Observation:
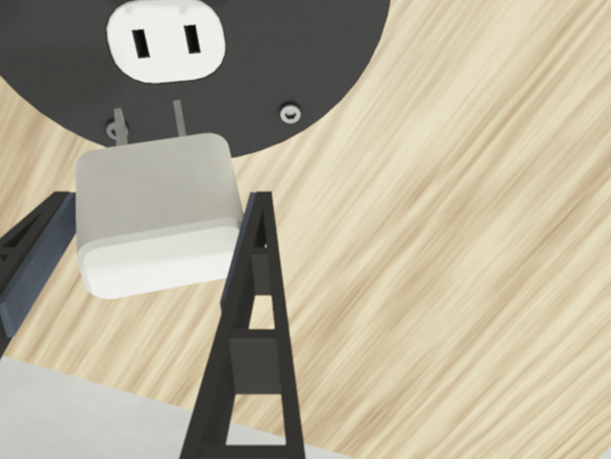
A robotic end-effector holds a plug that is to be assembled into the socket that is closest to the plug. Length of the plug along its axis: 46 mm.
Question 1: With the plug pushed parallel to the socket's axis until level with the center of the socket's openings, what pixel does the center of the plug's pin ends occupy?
(161, 55)
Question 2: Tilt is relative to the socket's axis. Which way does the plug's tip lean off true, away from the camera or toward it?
Toward
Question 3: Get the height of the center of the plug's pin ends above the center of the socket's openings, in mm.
29.5
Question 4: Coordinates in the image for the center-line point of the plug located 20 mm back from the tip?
(156, 172)
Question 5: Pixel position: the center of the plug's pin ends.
(149, 114)
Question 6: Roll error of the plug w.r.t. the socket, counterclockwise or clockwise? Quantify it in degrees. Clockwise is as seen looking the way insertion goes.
2 degrees clockwise
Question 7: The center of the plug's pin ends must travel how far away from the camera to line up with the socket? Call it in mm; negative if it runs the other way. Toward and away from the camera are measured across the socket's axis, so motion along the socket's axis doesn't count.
-4.1
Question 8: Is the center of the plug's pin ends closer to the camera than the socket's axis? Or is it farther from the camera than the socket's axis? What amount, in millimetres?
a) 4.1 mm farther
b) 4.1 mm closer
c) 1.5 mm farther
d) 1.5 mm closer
a
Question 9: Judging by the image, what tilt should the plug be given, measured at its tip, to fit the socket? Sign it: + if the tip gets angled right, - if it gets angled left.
10°
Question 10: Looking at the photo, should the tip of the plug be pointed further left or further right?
It should be pointed further right.
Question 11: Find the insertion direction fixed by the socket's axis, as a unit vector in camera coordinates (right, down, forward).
[-0.13, -0.58, 0.80]
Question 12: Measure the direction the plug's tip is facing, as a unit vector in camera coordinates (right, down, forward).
[-0.27, -0.66, 0.70]
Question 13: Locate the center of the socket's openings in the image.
(166, 41)
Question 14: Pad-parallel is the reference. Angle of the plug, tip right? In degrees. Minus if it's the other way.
-16
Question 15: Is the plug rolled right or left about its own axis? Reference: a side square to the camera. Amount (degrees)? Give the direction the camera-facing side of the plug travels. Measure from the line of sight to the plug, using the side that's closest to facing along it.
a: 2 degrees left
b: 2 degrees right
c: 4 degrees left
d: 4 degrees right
c
